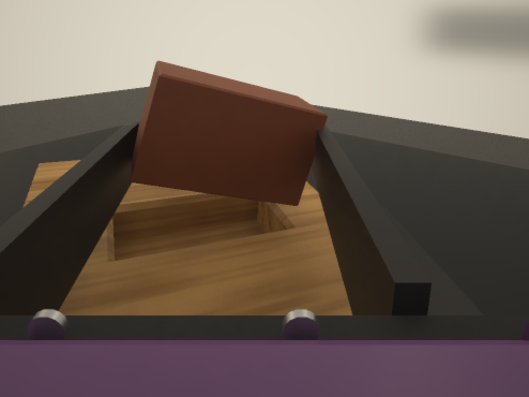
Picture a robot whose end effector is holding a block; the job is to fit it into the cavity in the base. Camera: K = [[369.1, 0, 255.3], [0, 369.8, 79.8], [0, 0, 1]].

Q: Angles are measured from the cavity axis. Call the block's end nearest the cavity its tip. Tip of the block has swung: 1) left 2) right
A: 1

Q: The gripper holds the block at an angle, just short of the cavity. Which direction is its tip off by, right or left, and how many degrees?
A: Left, 12.9 degrees

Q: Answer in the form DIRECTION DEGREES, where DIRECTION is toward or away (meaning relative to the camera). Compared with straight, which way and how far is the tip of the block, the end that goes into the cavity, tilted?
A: toward 3.5

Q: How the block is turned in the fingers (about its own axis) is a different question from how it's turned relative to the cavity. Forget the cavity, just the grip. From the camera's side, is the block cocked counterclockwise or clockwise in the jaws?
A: counterclockwise

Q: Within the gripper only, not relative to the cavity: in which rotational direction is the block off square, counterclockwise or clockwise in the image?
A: Counterclockwise

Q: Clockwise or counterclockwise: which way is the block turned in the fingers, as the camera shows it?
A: counterclockwise

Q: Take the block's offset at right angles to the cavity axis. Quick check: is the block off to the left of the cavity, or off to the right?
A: It's off to the right.

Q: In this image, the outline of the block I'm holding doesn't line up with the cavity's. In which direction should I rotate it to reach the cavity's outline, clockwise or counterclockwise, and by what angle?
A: Counterclockwise, 5.8°.

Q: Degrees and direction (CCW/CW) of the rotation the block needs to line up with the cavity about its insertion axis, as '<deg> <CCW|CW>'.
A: 5.8 CCW

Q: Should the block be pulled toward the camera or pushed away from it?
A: pulled

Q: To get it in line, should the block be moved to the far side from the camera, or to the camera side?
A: To the camera side, 1.9 mm.
